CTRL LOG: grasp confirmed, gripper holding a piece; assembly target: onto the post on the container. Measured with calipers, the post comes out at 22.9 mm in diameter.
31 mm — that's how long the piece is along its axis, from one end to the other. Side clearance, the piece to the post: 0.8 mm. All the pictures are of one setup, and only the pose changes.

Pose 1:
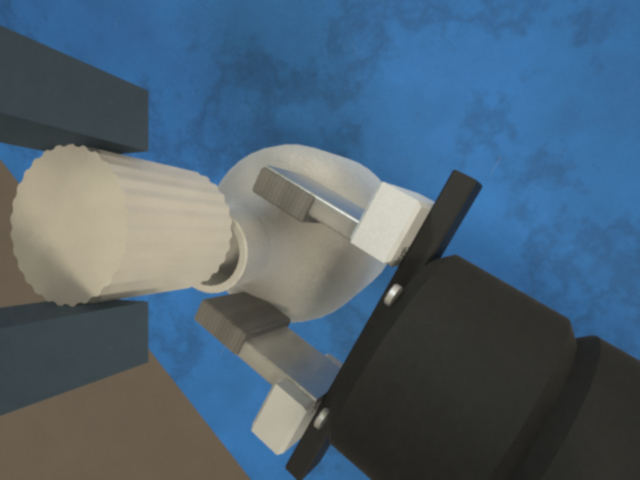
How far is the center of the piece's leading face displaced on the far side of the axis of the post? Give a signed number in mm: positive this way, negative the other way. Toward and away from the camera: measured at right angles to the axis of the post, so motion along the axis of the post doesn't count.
+0.4
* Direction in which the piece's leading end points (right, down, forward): [0.36, 0.00, 0.93]
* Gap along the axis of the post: 8.7 mm

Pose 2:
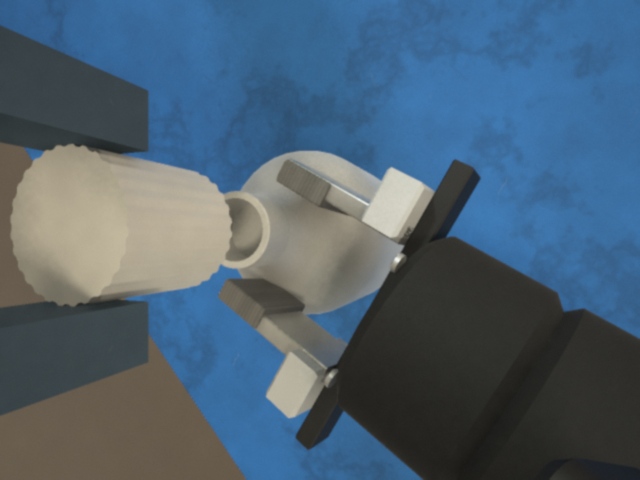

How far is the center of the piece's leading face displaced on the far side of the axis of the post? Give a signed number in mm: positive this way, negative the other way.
-0.2
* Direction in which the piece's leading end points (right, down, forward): [0.36, 0.00, 0.93]
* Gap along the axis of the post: 24.1 mm

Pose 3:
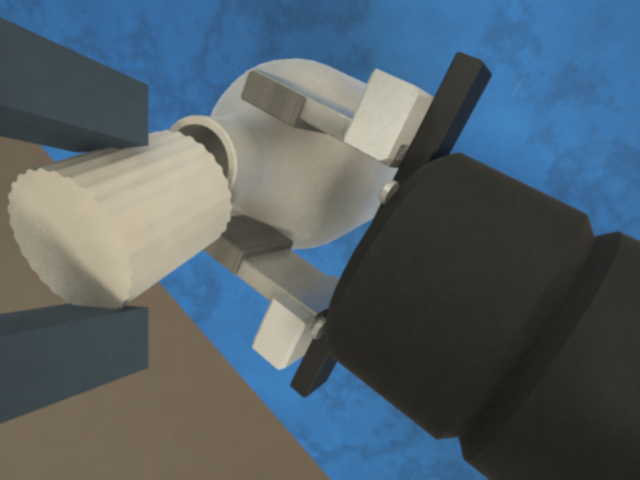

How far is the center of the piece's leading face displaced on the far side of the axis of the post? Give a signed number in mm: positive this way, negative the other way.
+0.9
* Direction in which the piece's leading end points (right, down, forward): [0.38, -0.41, 0.83]
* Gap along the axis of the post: 6.3 mm

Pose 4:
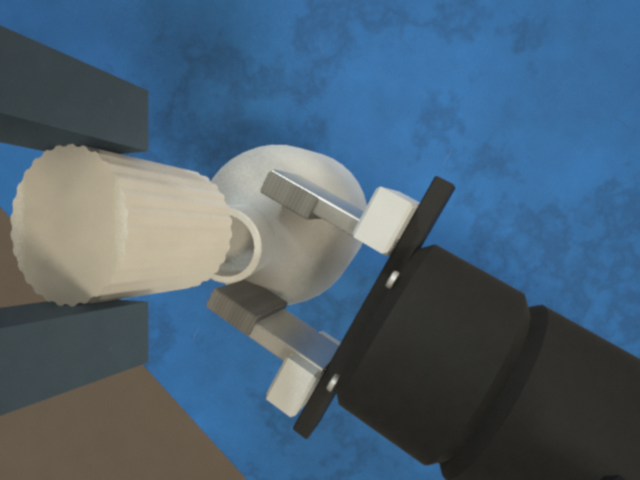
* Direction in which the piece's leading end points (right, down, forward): [0.36, 0.00, 0.93]
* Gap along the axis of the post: 23.4 mm

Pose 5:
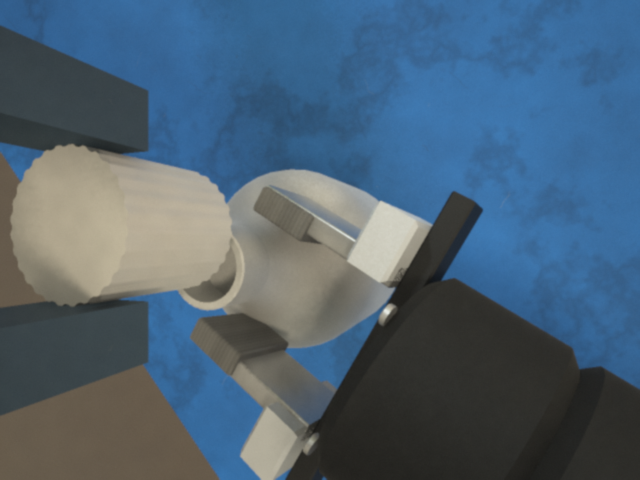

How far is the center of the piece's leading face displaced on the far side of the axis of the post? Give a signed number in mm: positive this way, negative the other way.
+0.2
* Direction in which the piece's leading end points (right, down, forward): [0.36, 0.00, 0.93]
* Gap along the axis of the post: 8.9 mm

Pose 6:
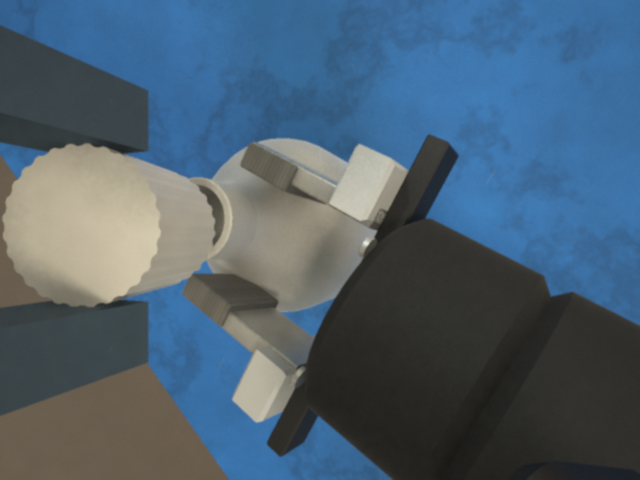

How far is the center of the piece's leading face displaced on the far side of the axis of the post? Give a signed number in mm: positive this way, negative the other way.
+1.2
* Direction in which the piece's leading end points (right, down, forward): [0.06, -0.01, 1.00]
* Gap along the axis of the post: 12.6 mm
